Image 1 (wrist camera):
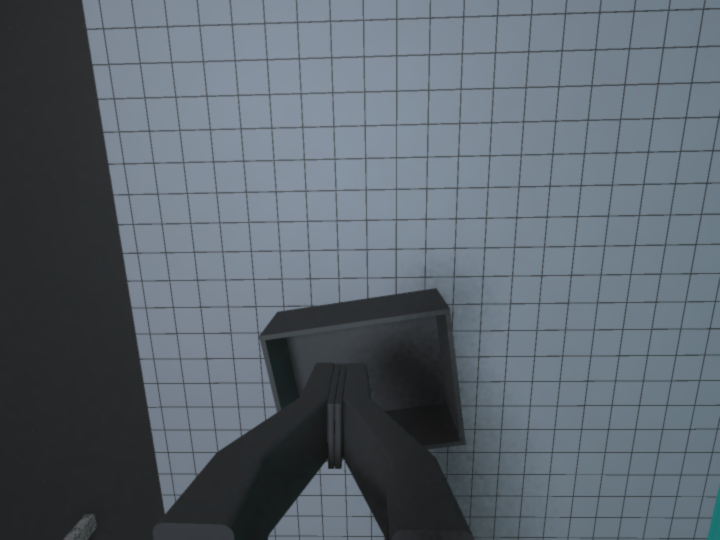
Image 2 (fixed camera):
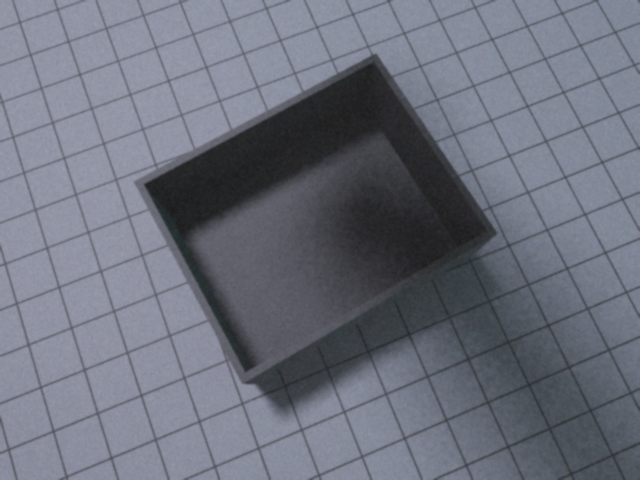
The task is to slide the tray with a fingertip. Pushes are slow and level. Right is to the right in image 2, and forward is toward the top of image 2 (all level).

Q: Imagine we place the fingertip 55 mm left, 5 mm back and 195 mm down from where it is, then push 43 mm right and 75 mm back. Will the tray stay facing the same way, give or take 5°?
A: No
